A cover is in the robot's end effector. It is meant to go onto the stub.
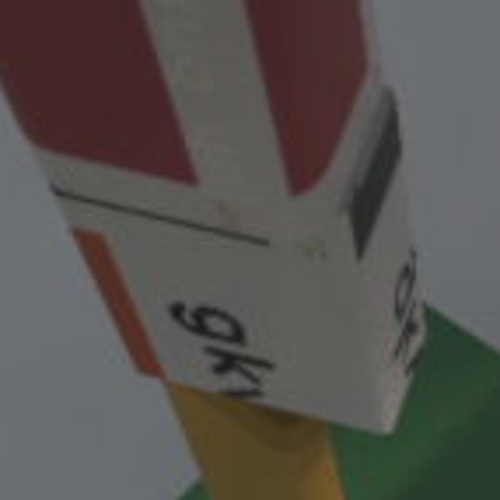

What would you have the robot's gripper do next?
Twist the cover 21° clockwise, as seen from its tail end. Move the cover 4.1 mm left and 2.2 mm farther from the camera. Then push it straight on.

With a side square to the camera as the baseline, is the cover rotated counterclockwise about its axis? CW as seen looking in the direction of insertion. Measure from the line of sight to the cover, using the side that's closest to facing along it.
No
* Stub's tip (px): (233, 375)
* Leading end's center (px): (281, 353)
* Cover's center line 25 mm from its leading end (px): (202, 85)
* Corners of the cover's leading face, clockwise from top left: (176, 271), (428, 332), (390, 438), (133, 374)
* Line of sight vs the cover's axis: 38°
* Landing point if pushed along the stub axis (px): (290, 386)
